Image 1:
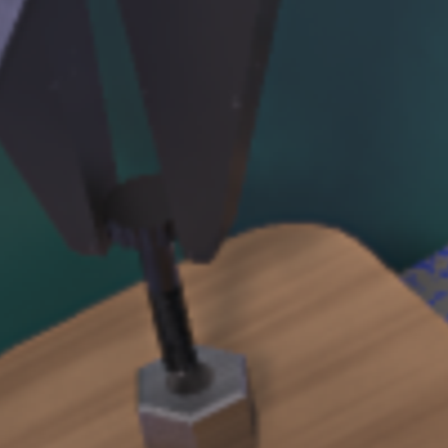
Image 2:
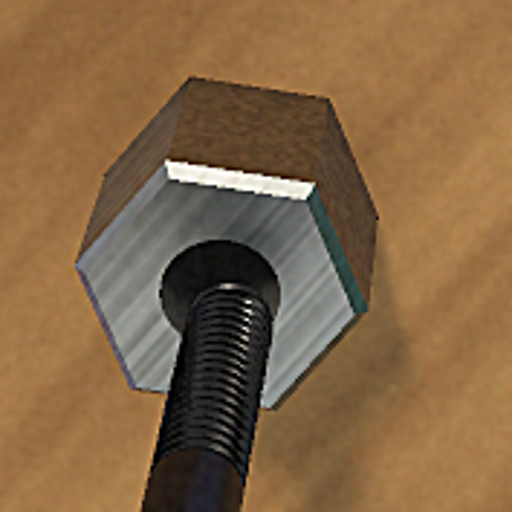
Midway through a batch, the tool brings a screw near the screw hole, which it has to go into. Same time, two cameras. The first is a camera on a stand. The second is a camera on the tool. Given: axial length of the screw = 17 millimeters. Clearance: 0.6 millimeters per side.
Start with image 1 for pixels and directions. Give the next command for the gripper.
It's lined up and straight, so push it straight in.
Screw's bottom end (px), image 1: (180, 364)
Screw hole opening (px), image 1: (190, 379)
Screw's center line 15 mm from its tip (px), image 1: (149, 220)
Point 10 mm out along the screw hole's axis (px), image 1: (169, 283)
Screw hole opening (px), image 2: (220, 294)
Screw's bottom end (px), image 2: (230, 320)
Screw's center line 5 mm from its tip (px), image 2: (211, 413)
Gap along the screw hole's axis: 0.0015 m
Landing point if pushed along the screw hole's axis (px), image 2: (235, 294)
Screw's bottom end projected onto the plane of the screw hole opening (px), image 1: (184, 378)
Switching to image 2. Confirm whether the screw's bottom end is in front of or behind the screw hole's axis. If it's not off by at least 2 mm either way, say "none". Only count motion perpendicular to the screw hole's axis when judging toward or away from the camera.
none
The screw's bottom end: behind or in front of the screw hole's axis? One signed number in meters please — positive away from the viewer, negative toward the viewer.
-0.0001
